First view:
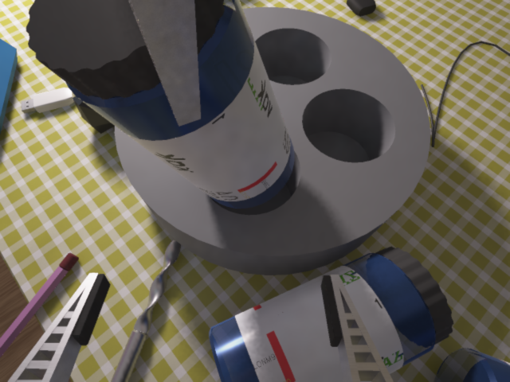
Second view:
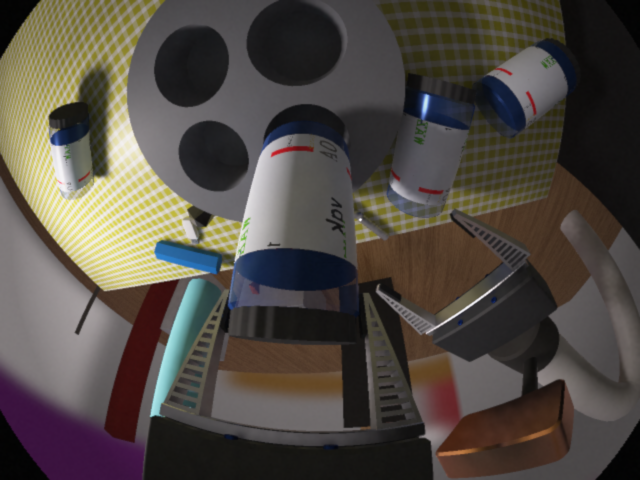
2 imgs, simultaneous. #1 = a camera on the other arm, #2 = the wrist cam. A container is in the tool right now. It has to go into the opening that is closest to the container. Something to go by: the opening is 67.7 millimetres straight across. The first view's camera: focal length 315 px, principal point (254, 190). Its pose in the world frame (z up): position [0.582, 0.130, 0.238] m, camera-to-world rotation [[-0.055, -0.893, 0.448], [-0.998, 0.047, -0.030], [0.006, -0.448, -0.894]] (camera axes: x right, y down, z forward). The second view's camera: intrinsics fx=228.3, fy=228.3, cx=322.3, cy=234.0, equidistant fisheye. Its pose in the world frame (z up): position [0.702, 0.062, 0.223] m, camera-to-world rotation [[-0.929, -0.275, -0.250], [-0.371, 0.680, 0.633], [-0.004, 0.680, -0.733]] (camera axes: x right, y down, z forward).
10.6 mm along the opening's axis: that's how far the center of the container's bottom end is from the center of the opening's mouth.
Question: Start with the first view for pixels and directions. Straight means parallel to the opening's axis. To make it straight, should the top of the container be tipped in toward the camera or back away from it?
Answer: It should be tipped 7 degrees back away from the camera.
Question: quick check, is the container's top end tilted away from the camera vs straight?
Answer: no
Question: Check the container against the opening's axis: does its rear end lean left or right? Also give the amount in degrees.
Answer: Left, 17 degrees
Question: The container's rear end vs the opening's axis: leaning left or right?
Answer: Left
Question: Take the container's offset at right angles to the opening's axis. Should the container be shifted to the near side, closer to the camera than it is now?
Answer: No
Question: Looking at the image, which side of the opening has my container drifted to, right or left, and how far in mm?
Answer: Left, 2.8 mm
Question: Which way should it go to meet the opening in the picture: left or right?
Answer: Right
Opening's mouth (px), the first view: (250, 168)
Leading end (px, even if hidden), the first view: (246, 161)
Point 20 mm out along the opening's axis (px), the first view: (250, 152)
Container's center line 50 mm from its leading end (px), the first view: (215, 121)
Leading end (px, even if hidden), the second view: (305, 155)
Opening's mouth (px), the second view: (306, 146)
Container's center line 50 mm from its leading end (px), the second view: (300, 210)
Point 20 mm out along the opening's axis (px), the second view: (304, 156)
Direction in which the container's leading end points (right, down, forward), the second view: [0.01, -0.87, 0.49]
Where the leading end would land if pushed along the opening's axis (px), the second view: (306, 150)
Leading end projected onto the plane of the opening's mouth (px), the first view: (246, 170)
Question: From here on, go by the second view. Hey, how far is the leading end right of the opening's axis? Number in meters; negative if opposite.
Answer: 0.0006
